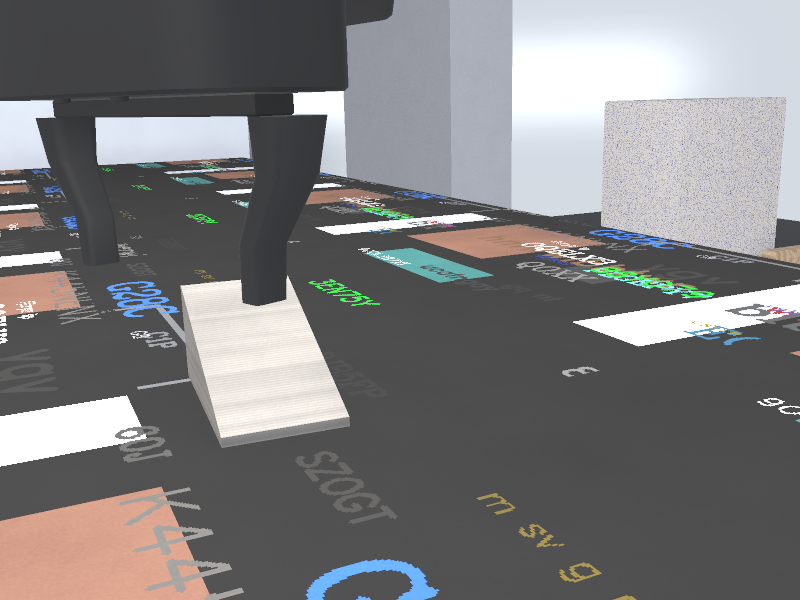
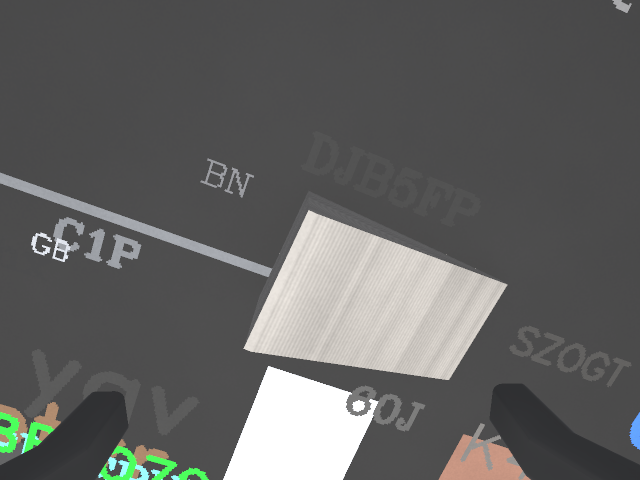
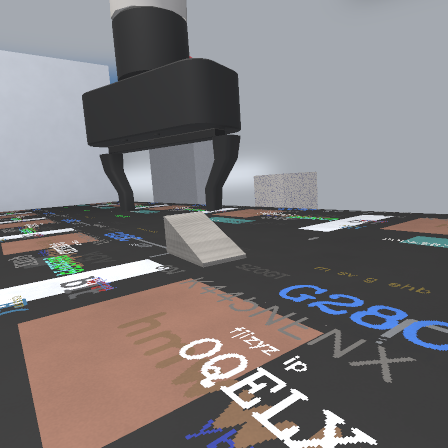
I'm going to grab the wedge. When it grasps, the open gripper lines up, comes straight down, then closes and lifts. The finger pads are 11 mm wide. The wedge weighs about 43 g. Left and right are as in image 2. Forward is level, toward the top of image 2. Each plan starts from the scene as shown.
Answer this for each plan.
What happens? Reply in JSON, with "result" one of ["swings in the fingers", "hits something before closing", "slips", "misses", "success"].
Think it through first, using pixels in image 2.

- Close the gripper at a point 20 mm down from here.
Open fingertips: [157, 364] and [460, 359]
Their height above the table: 19 mm
Way in: clear.
The fingers overlap it by 7 mm from their tips.
They meet a corner or a slope.
That's too steep for friction to hold.
Answer: {"result": "slips"}

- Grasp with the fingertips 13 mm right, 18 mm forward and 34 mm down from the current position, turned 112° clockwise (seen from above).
Open fingertips: [302, 399] and [410, 151]
Their height above the table: 6 mm
Way in: clear.
The fingers overlap it by 20 mm from their tips.
Width at the pads: 37 mm
Once gripped, the pads press on it head-on.
Weight: about 43 g
Center of mass: [359, 290], 1 mm horizontally from the middle of where it's gripped
The pads can hold that.
Answer: {"result": "success"}

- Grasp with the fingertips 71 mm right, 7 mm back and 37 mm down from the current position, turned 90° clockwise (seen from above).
Open fingertips: [509, 458] and [542, 224]
Their height above the table: 2 mm
Way in: clear.
Between the pads: nothing. They close 3 mm to the side of it.
Answer: {"result": "misses"}

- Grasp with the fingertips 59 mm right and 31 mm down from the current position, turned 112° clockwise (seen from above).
Open fingertips: [439, 449] and [568, 215]
Their height above the table: 8 mm
Way in: clear.
Between the pads: nothing. They close 4 mm short of it.
Answer: {"result": "misses"}

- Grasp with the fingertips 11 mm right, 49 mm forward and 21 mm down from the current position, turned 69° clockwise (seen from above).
Open fingertips: [288, 15] and [406, 329]
Their height above the table: 18 mm
Way in: clear.
The fingers overlap it by 11 mm from their tips.
They meet a corner or a slope.
That's too steep for friction to hold.
Answer: {"result": "slips"}

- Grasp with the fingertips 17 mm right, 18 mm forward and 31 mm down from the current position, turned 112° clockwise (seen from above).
Open fingertips: [314, 404] and [426, 152]
Their height above the table: 8 mm
Way in: clear.
The fingers overlap it by 17 mm from their tips.
Width at the pads: 37 mm
Once gripped, the pads press on it head-on.
Weight: about 43 g
Center of mass: [359, 290], 3 mm horizontally from the middle of where it's gripped
The pads can hold that.
Answer: {"result": "success"}
